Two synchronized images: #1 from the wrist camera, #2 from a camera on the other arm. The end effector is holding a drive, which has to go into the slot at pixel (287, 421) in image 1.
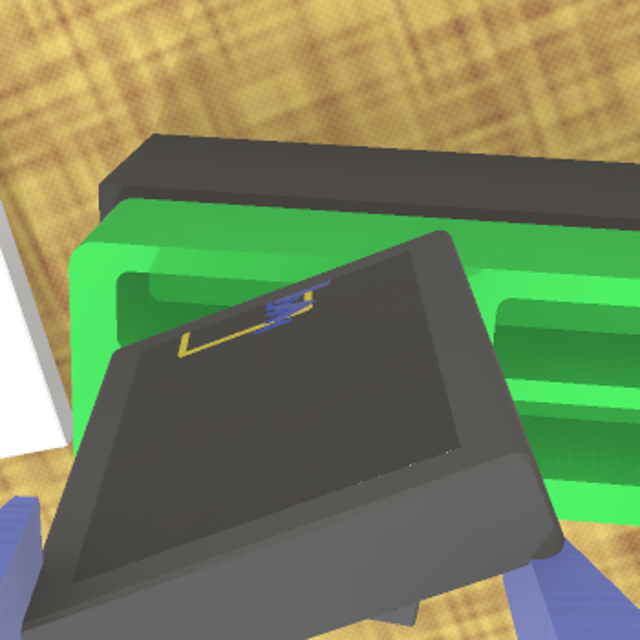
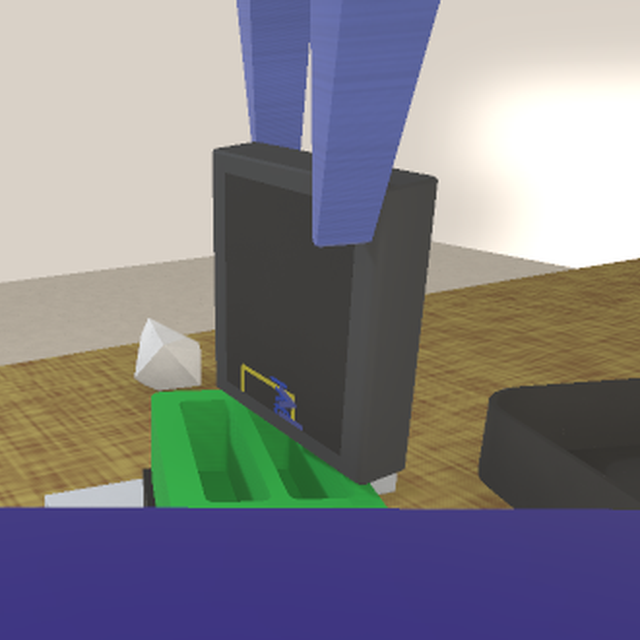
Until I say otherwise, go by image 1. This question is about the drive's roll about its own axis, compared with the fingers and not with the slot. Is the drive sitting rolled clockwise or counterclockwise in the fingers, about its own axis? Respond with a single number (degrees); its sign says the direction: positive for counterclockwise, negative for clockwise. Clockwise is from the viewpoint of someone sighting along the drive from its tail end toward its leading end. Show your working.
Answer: Across its leading end, its midline runs from [128, 384] to [457, 263]
Square in the fingers, that would run from [111, 319] to [466, 329]
So it's rolled about 24° counterclockwise
=> 24
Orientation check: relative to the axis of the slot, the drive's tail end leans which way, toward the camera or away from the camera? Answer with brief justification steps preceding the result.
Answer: If it were straight, the drive would be seen about 24° from end-on
It's seen about 26° from end-on
Its tail end leans 26 - 24 = 2° away from the camera, so its leading end points toward the camera
=> away
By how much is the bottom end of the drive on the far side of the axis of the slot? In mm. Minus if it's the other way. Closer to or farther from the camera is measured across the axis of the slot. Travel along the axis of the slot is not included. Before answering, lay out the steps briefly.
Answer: Image 1: leading end at [290, 324], slot at [287, 421]
Image 2: leading end at [300, 423], slot at [219, 443]
Let g be the gap along the axis, d the offset away from image 1's camera, and s the offset to the right in image 1
s ≈ -3.9 mm
In image 1 it looks -16.5 mm out along the axis: 0.48 g + 0.88 d + 0.02 s = -16.5
In image 2 it looks 6.3 mm out along the axis: 0.91 g + 0.01 d - 0.42 s = 6.3
Solving: g = 5.4 mm, d = -21.6 mm
=> -21.6
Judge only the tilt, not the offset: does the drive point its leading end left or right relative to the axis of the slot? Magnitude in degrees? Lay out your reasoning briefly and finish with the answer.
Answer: Leading end at [290, 324]
50 mm back along its center line: [287, 491]
If it were straight, that would be at [249, 472]
The difference has a component of 41.8 px right
At about 7.5 px/mm, that's 41.8 / 7.5 = 5.6 mm
Its tail end leans asin(5.6 / 50) = 6° that way, so its leading end points left
=> left, 6°
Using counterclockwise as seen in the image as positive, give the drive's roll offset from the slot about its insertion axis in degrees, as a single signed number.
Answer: 24
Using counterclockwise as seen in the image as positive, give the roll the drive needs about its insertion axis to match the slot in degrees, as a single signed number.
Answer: -24
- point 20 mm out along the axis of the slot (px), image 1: [274, 477]
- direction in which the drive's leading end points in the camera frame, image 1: [-0.03, -0.33, 0.94]
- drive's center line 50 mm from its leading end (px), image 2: [307, 245]
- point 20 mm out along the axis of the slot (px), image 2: [220, 375]
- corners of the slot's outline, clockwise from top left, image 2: [178, 401], [228, 399], [273, 500], [206, 503]
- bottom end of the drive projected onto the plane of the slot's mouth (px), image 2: [298, 441]
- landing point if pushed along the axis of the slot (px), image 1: [293, 313]
